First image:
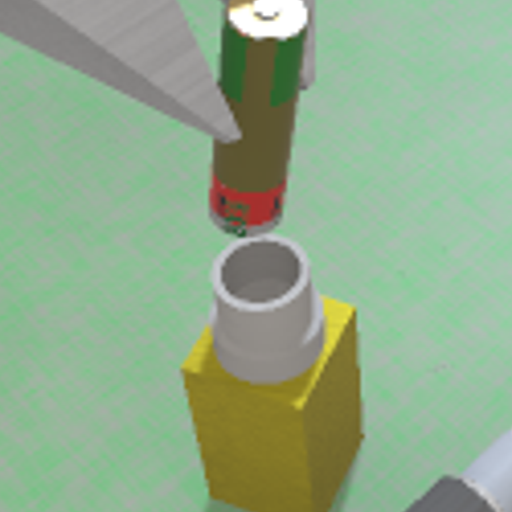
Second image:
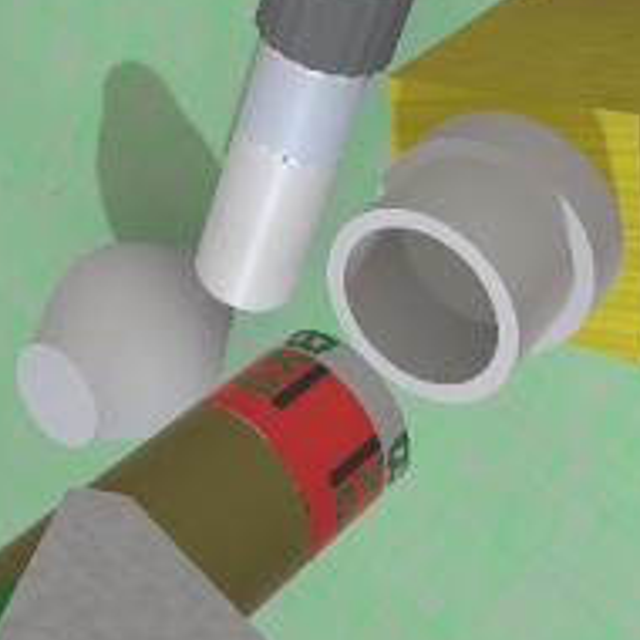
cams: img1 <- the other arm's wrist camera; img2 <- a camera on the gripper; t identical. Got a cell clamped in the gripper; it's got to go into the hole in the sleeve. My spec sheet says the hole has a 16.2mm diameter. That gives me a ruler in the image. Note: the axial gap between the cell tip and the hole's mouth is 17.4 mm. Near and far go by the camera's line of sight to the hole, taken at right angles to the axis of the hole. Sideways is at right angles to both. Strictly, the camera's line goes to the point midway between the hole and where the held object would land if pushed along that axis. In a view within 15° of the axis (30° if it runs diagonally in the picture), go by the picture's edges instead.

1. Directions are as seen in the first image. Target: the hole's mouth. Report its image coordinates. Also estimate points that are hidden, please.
(260, 271)

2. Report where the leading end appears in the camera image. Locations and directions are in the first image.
(245, 210)

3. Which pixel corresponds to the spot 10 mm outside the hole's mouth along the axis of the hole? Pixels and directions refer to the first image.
(256, 238)

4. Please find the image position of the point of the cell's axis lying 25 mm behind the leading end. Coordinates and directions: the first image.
(255, 118)

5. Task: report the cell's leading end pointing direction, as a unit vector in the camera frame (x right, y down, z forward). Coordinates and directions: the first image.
[-0.17, 0.72, 0.67]

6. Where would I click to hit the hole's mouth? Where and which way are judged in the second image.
(417, 305)

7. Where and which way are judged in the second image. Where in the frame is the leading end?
(342, 405)

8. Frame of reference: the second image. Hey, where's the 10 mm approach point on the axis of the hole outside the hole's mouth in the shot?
(366, 355)

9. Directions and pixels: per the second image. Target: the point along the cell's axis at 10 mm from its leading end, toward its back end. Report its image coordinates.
(265, 468)

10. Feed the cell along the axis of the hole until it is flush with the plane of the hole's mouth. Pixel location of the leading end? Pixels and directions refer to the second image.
(434, 313)

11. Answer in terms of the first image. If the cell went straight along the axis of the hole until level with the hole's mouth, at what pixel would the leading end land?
(253, 267)

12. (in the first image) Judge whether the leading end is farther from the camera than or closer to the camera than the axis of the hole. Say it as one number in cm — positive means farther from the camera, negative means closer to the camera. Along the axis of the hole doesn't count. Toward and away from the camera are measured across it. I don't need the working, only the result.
0.1
